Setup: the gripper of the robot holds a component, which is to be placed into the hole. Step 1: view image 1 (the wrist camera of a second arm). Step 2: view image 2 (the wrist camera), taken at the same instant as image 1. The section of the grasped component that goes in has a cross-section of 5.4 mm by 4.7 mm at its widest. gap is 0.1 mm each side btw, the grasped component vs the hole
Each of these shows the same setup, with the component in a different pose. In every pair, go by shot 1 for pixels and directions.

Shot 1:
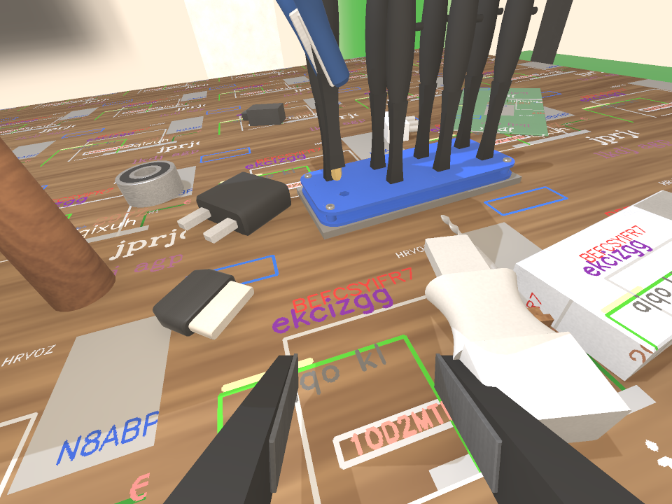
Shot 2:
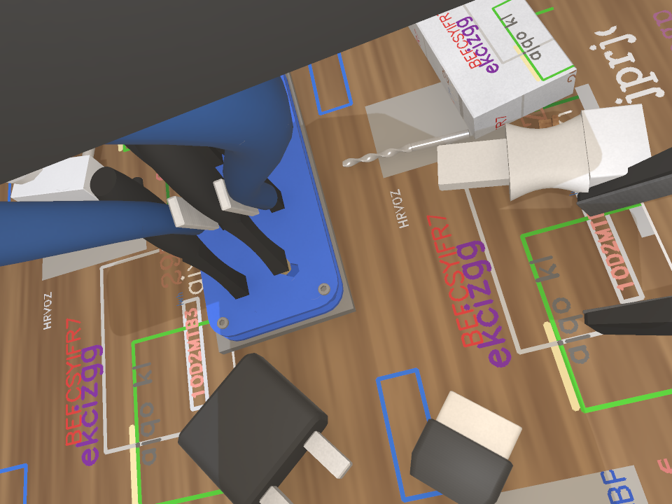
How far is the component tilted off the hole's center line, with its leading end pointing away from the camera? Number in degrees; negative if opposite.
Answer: -0.2
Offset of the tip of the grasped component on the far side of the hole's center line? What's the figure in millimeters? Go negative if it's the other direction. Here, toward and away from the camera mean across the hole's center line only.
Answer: -1.1

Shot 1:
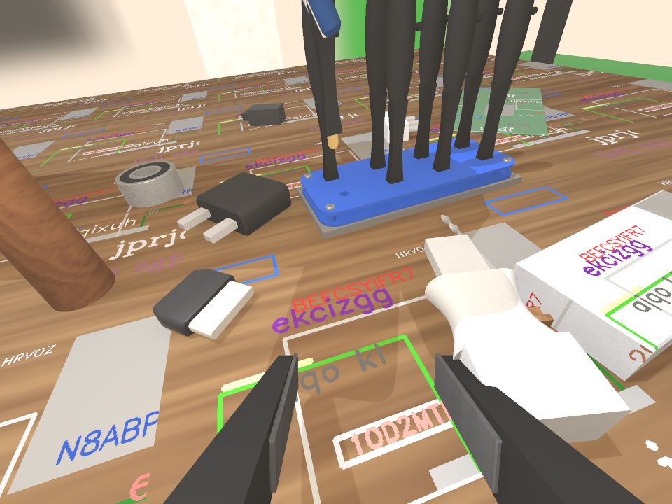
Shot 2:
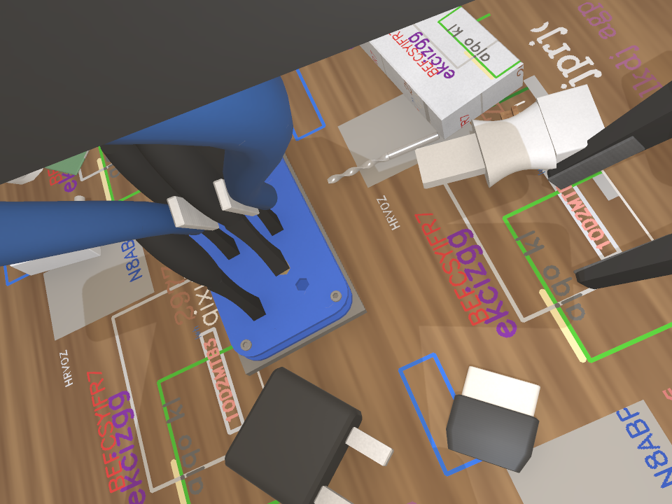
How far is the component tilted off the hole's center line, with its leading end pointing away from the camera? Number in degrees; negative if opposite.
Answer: 0.0
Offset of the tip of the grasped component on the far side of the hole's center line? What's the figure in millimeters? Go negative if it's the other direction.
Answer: -1.3
